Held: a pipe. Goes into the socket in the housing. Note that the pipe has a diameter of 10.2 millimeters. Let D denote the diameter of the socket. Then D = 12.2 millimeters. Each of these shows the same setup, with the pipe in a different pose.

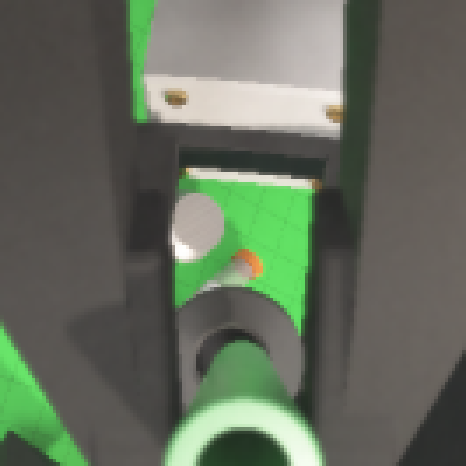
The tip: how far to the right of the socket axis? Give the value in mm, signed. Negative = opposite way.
2.0
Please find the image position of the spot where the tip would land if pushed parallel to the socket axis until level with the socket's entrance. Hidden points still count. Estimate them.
x=242, y=369

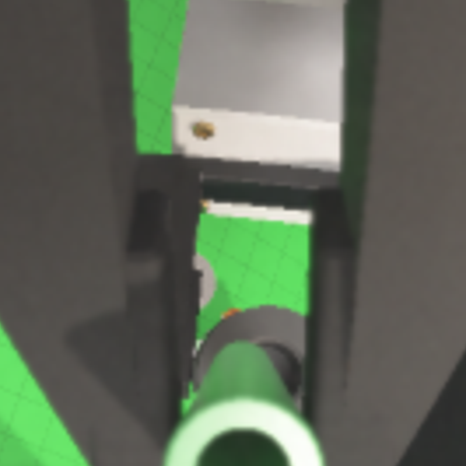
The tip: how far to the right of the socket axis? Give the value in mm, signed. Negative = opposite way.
-5.1
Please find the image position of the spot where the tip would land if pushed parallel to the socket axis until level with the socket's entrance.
x=240, y=372

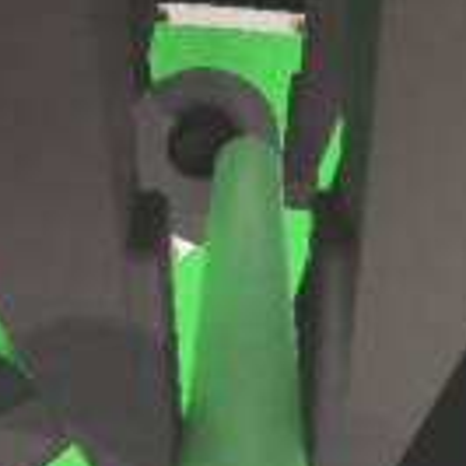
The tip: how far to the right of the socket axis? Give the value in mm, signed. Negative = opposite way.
7.3
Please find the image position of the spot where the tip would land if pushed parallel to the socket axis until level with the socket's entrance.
x=247, y=170

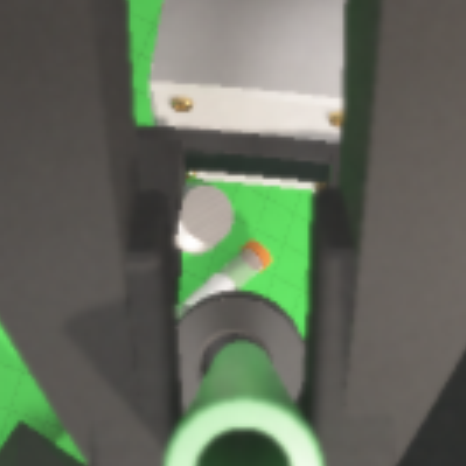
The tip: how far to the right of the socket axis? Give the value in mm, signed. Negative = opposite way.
1.6
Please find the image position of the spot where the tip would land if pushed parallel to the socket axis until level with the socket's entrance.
x=242, y=367

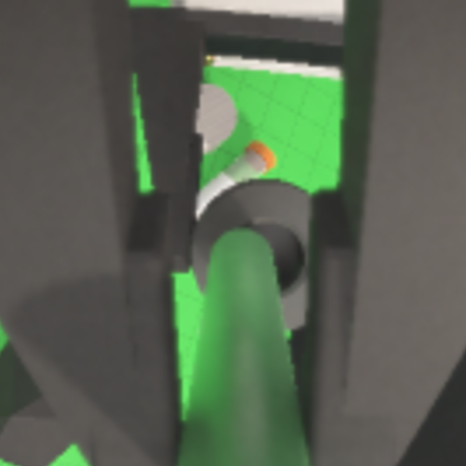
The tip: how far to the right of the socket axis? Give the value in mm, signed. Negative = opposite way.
-4.4
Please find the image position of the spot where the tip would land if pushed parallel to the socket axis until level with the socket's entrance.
x=241, y=259

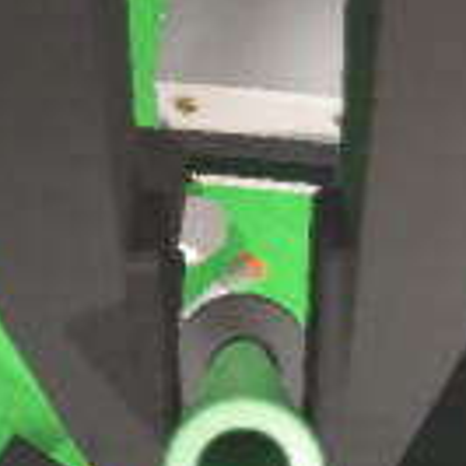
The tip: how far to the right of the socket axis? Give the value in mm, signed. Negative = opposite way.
0.0
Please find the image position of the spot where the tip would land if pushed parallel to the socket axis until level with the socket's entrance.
x=242, y=369

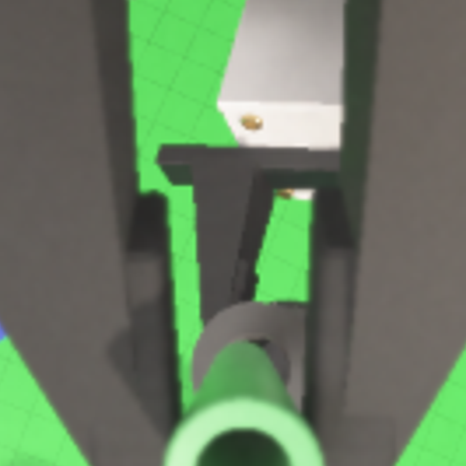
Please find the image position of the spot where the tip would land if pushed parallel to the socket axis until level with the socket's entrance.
x=263, y=369
